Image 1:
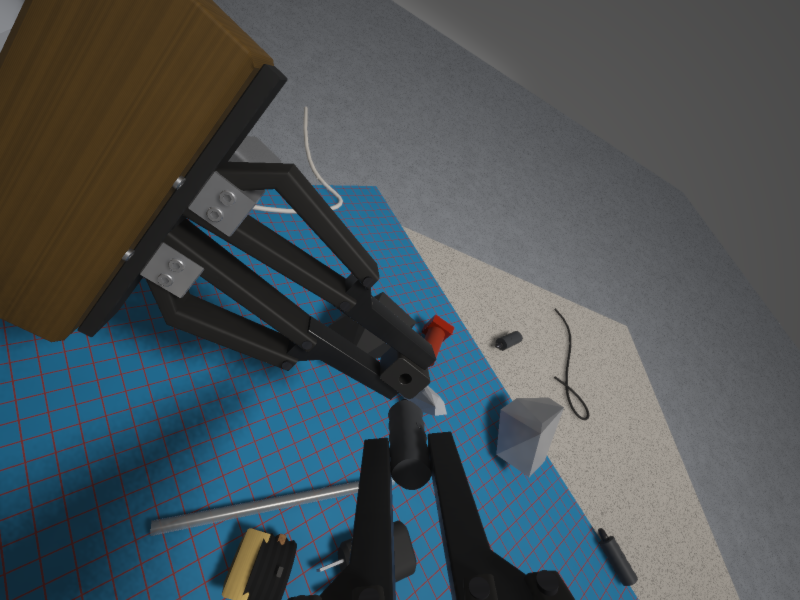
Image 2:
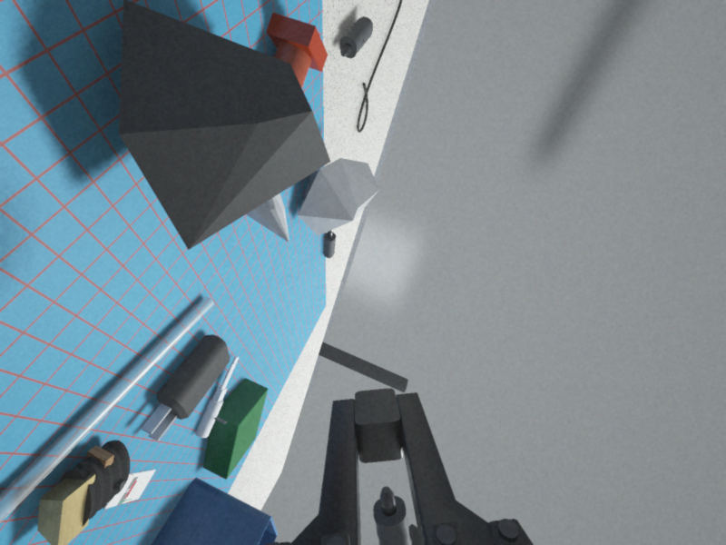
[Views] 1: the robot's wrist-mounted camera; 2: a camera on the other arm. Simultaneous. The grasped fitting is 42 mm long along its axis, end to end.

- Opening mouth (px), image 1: (405, 379)
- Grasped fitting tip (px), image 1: (404, 402)
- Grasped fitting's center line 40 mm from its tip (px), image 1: (411, 469)
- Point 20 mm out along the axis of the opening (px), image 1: (407, 406)
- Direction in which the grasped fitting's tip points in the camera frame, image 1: [-0.05, -0.33, 0.94]
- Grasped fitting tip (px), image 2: (385, 489)
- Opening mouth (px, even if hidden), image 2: (379, 441)
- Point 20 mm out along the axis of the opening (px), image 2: (383, 484)
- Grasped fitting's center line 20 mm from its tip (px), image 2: (393, 532)
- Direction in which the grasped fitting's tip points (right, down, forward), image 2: [-0.17, -0.97, -0.15]
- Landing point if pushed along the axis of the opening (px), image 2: (381, 446)
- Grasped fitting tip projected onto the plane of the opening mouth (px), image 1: (402, 375)
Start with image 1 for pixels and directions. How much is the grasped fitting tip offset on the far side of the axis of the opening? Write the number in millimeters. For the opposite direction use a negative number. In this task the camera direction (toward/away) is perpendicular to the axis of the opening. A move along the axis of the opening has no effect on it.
-2.4
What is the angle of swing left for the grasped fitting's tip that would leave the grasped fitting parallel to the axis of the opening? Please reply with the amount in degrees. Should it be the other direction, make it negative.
-1
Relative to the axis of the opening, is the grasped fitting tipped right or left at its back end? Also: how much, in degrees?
Right, 1°
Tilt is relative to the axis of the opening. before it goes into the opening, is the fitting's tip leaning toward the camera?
no
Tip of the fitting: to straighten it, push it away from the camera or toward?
Toward
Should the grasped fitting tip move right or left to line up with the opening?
Right
